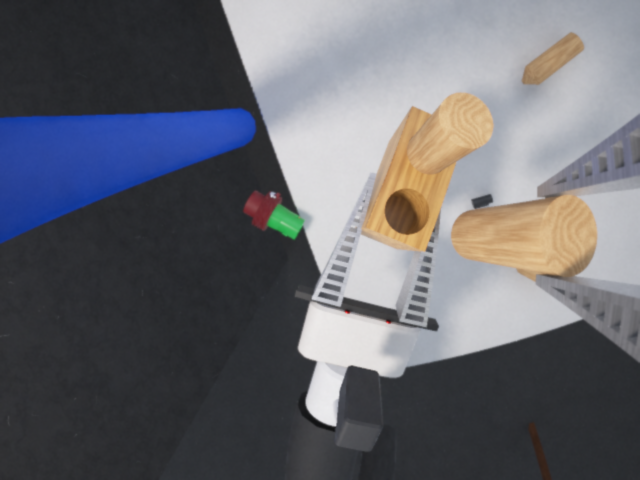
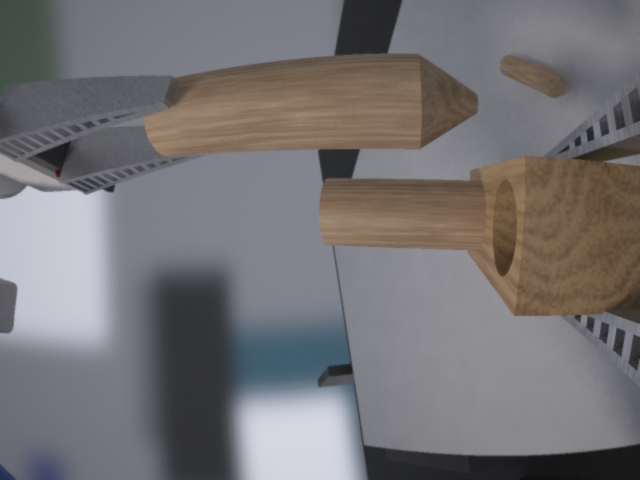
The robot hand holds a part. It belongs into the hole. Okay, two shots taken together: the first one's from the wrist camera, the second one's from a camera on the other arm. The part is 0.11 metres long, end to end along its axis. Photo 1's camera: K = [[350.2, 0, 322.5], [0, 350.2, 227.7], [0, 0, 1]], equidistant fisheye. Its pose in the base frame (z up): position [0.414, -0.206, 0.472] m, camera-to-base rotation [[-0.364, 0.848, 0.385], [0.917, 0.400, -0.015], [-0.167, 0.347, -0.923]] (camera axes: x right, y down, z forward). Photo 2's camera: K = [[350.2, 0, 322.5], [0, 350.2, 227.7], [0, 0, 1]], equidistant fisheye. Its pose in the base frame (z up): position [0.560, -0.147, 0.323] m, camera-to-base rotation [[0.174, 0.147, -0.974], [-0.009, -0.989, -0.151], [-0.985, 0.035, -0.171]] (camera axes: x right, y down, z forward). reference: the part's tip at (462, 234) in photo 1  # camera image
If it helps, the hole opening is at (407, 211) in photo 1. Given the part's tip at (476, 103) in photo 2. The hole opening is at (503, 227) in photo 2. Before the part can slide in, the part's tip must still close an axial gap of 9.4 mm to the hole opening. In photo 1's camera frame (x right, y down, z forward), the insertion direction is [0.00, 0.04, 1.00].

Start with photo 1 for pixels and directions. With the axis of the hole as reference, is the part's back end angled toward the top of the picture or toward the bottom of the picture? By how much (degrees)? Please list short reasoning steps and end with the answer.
Tip at (462, 234)
50 mm back along its center line: (498, 235)
If it were straight, that would be at (498, 232)
The difference has a component of 2.6 px toward the bottom of the picture
At about 1.91 px/mm, that's 2.6 / 1.91 = 1.4 mm
Its back end leans asin(1.4 / 50) = 2° that way, so its tip points toward the top of the picture
So: 2 deg down
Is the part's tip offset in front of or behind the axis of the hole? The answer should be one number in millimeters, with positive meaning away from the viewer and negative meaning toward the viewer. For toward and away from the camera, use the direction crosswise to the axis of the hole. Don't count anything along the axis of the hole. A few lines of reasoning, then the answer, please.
Photo 1: tip at (462, 234), hole at (407, 211)
Photo 2: tip at (476, 103), hole at (503, 227)
Let g be the gap along the axis, d the offset away from photo 1's camera, and s the offset downward in photo 1
s ≈ 21.4 mm
In photo 1 it looks 29.5 mm out along the axis: 0.26 g + 0.95 d - 0.17 s = 29.5
In photo 2 it looks 7.6 mm out along the axis: 0.97 g + 0.11 d - 0.23 s = 7.6
Solving: g = 9.2 mm, d = 32.4 mm
So: 32.4
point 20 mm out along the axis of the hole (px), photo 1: (415, 208)
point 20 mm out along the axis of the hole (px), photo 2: (443, 225)
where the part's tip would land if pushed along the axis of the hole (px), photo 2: (504, 105)
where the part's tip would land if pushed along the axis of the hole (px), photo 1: (457, 235)
